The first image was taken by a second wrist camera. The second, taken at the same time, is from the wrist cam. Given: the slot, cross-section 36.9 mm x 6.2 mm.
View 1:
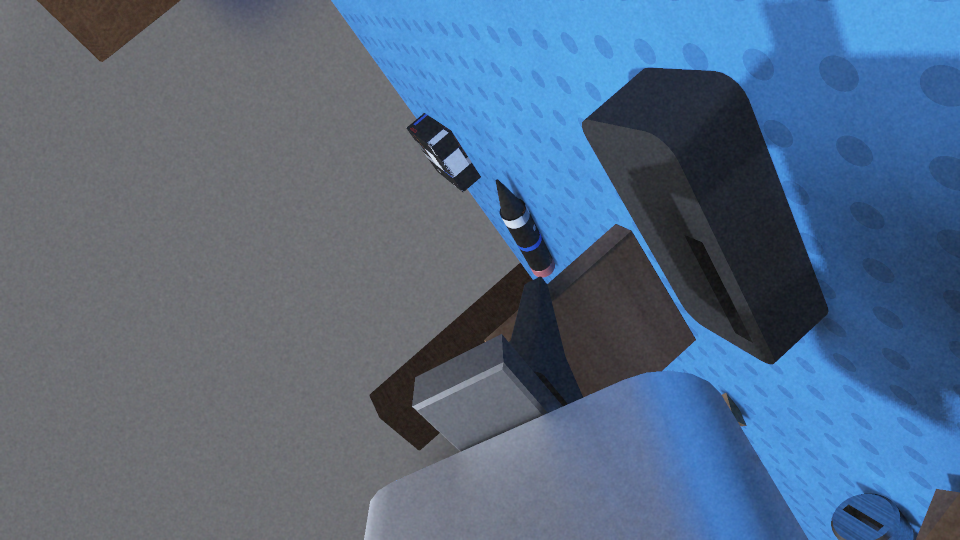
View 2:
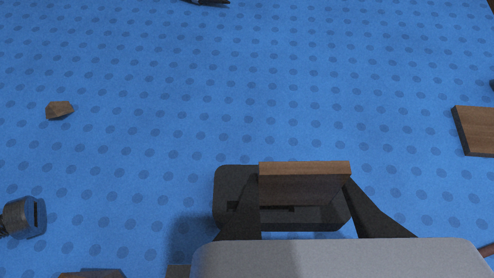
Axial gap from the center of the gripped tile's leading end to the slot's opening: 13 mm
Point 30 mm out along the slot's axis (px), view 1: (630, 372)

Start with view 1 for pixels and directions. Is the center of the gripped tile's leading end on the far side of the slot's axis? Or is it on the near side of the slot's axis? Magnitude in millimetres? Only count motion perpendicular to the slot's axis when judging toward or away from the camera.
Near side, 12 mm

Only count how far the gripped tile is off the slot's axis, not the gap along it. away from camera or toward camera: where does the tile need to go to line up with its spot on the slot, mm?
away from camera, 12 mm
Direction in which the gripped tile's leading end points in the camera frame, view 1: [0.75, -0.66, 0.07]
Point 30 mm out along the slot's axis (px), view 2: (262, 185)
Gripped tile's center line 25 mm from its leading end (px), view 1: (577, 356)
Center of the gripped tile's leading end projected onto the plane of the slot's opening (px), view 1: (699, 247)
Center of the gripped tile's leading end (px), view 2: (292, 199)
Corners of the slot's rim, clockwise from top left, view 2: (226, 200), (293, 201), (294, 211), (226, 211)
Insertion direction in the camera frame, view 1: [0.75, -0.66, 0.07]
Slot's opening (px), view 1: (720, 291)
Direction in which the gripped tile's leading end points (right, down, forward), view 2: [0.00, 0.50, 0.87]
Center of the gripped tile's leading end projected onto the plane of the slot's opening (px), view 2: (289, 207)
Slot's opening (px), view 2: (260, 206)

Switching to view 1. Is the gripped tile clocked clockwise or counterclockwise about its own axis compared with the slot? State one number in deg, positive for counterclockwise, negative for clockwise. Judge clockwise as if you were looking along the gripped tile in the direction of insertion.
1

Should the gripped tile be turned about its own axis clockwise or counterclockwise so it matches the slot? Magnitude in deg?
Clockwise, 1°
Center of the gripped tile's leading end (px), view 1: (658, 284)
